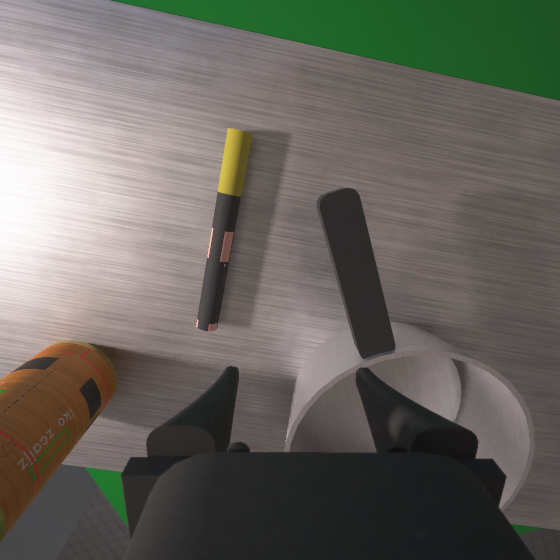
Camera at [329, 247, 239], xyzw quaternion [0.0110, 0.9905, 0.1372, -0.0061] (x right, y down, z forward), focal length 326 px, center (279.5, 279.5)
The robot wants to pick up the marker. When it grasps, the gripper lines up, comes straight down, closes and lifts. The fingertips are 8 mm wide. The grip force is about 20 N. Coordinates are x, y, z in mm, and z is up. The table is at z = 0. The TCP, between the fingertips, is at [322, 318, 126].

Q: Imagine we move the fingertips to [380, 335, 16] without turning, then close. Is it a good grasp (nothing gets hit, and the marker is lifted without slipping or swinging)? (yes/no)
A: no
